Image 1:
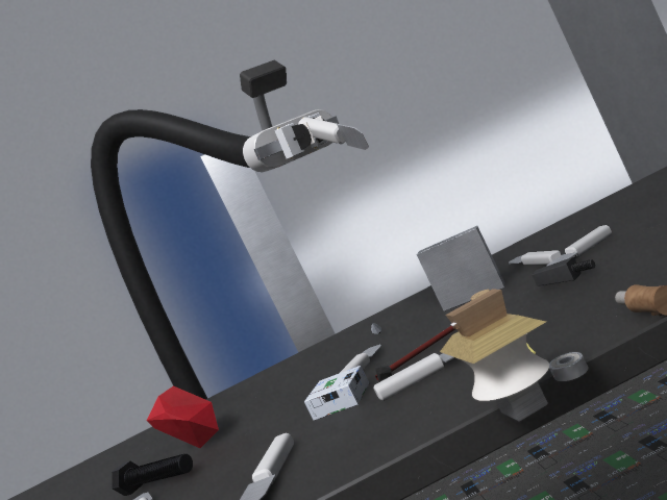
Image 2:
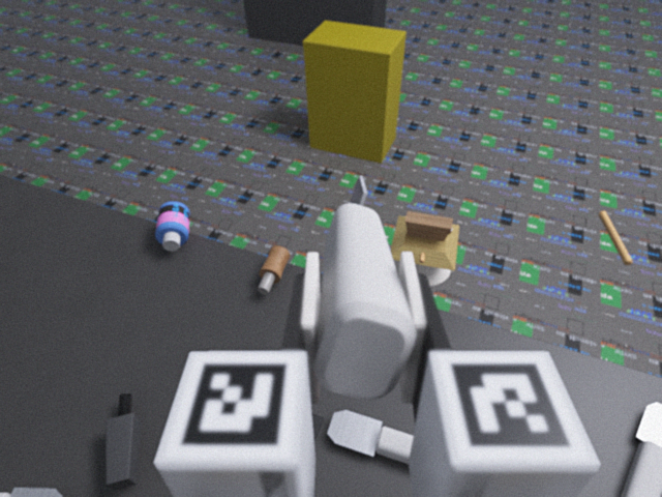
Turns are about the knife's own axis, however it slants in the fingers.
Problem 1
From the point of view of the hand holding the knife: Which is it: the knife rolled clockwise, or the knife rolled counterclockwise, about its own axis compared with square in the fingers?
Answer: clockwise
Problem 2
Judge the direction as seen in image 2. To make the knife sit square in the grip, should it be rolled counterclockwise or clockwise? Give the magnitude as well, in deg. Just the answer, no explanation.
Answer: 18 degrees counterclockwise
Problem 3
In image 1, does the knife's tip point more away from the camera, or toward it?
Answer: toward
